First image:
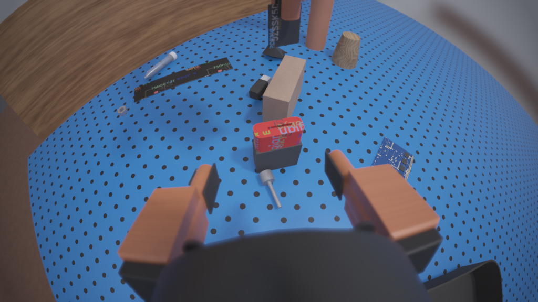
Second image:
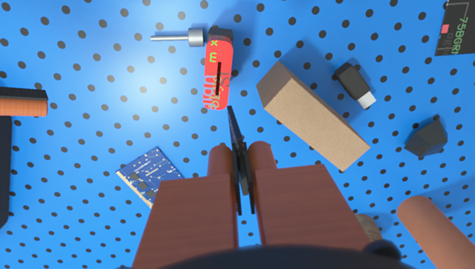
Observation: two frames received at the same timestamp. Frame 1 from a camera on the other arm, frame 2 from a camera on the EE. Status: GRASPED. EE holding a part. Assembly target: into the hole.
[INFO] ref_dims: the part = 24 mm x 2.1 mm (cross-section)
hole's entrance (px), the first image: (280, 126)
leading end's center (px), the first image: (283, 45)
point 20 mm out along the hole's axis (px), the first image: (281, 112)
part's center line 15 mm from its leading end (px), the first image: (284, 26)
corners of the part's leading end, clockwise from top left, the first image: (268, 47), (297, 42), (298, 43), (269, 48)
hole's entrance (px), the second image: (218, 79)
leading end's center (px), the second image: (231, 130)
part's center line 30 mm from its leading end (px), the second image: (242, 165)
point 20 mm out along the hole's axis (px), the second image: (217, 87)
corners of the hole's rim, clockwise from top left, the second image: (217, 61), (221, 62), (218, 95), (215, 95)
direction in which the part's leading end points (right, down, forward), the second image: [-0.14, -0.44, 0.89]
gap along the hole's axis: 84.7 mm
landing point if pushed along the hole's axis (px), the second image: (229, 79)
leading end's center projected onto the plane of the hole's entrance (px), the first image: (277, 120)
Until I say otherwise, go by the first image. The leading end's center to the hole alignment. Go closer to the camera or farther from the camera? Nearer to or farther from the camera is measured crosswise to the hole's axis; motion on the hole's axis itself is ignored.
closer
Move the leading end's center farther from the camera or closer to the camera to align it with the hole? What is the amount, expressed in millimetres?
closer, 7.0 mm
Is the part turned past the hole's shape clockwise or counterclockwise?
counterclockwise
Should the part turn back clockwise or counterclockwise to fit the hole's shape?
clockwise
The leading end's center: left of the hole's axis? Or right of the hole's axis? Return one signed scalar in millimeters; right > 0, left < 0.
-3.0
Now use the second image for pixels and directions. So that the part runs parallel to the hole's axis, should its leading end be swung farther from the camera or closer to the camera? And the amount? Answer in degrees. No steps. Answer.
0°
